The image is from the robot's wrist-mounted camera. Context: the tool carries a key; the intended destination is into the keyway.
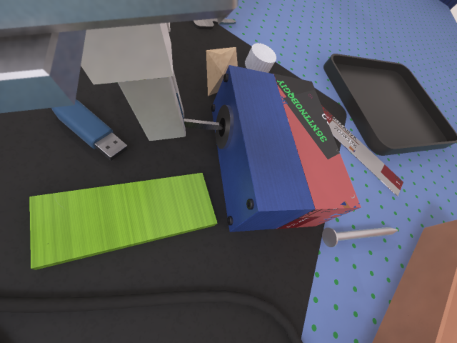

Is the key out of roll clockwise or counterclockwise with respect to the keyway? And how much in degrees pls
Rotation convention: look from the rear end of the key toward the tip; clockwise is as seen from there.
Hard to tell from this view: probably between 8.0° clockwise and 39.0° counterclockwise. I'd look again from closer, or from another side.

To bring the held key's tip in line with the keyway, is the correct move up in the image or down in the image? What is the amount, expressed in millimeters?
0.1 mm up
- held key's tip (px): x=222, y=127
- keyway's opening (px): x=222, y=127
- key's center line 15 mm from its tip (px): x=199, y=124
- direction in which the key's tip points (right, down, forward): [0.93, 0.03, 0.37]
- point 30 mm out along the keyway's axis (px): x=174, y=122

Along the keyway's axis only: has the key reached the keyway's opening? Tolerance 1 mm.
yes
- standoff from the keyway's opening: 0.2 mm
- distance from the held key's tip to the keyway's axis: 0.4 mm
